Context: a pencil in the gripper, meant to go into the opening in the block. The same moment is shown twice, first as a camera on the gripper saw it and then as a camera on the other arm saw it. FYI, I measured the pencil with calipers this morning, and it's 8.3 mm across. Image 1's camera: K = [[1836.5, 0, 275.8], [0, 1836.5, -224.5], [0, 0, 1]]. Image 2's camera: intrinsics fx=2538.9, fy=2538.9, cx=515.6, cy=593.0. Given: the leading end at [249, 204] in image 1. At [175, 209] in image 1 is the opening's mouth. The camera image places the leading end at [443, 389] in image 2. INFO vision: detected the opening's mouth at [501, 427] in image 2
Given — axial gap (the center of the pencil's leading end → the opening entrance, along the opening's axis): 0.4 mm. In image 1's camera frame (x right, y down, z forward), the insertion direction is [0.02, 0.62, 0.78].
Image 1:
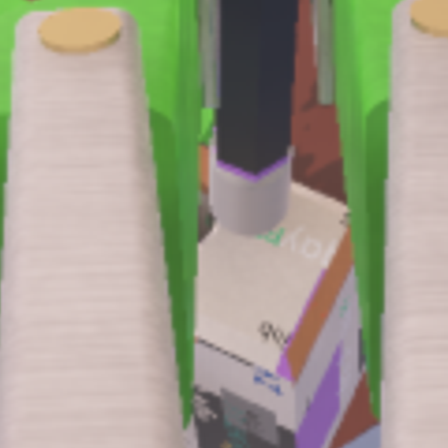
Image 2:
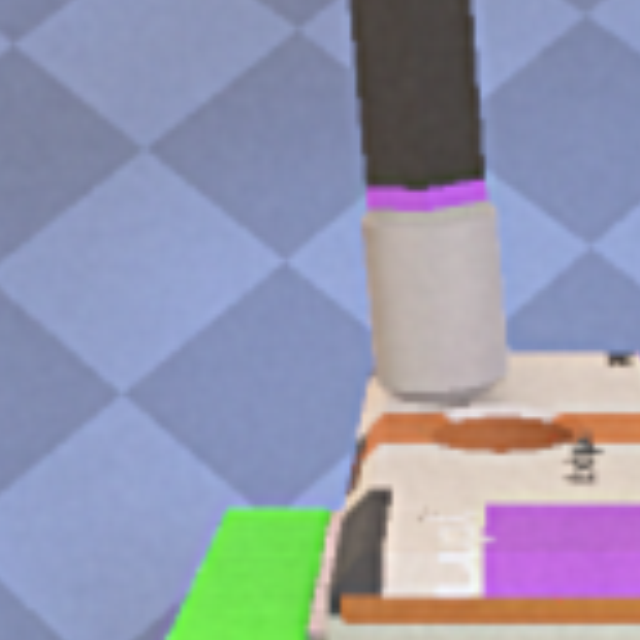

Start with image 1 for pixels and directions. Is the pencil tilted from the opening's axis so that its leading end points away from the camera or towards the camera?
Towards
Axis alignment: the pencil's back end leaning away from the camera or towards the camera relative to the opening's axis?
Away
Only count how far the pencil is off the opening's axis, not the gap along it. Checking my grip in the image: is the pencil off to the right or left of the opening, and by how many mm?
Right, 8 mm
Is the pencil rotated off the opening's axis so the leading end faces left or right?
Left
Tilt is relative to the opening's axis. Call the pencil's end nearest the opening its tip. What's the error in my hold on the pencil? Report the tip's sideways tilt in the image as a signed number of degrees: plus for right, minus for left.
-3°
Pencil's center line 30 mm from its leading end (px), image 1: [254, 44]
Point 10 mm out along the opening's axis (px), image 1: [168, 165]
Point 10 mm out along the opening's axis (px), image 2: [501, 263]
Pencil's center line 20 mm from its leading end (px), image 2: [416, 65]
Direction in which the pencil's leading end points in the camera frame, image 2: [0.07, 0.94, 0.34]
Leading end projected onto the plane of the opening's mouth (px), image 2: [443, 395]
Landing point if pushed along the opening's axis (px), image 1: [249, 206]
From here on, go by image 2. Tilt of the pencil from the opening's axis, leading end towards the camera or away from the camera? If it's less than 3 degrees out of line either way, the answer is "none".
none
